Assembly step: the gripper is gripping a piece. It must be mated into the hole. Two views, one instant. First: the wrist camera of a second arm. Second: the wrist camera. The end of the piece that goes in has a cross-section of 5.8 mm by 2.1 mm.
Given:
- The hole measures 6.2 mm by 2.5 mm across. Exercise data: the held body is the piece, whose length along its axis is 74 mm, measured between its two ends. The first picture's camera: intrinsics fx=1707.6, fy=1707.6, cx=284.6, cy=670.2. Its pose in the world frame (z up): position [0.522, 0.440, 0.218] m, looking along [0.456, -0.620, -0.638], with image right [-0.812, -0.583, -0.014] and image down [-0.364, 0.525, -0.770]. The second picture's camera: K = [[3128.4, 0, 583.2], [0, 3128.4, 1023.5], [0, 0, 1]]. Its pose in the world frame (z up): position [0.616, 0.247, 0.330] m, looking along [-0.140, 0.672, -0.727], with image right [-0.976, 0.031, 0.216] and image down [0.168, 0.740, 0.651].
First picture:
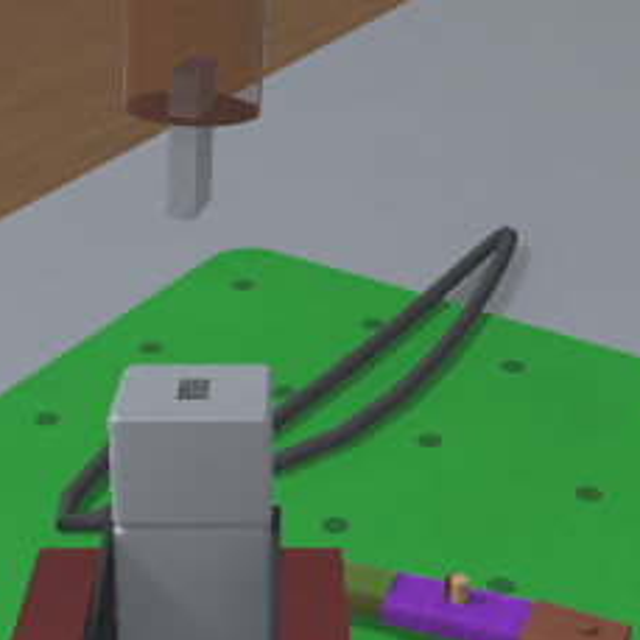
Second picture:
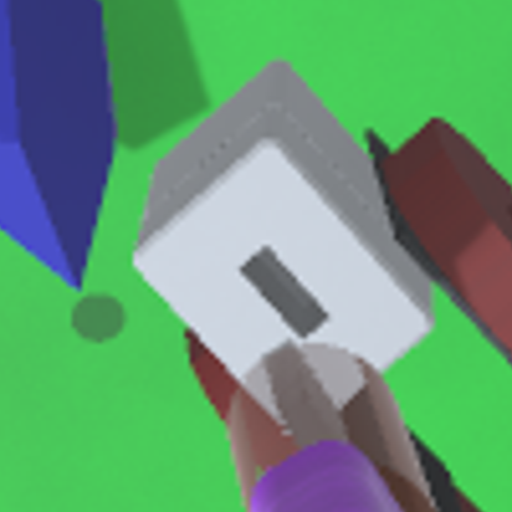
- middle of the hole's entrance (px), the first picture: (194, 389)
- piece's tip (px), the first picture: (189, 209)
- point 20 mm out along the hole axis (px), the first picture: (188, 130)
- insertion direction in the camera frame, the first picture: [0.00, 0.91, 0.41]
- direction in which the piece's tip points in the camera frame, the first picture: [-0.06, 0.85, 0.52]
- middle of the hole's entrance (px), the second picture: (284, 293)
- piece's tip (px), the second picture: (301, 384)
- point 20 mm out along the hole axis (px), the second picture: (277, 389)
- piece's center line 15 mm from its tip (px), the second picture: (330, 478)
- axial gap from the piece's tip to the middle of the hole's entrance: 14.5 mm
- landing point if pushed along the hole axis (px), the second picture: (305, 315)
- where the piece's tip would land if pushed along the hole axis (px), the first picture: (193, 395)
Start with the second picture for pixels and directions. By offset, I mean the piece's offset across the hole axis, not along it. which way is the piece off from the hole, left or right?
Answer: right
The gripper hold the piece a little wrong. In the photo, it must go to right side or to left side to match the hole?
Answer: Left side
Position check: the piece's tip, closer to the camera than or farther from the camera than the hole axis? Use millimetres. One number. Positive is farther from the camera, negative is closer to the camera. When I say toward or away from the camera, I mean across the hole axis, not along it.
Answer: +1.3
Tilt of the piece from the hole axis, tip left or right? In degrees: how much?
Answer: left, 7°
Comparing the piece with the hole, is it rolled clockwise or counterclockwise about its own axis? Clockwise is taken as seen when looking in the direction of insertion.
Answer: clockwise
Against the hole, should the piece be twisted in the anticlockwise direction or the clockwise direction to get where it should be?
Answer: anticlockwise
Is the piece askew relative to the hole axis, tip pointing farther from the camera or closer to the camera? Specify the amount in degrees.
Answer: closer, 2°
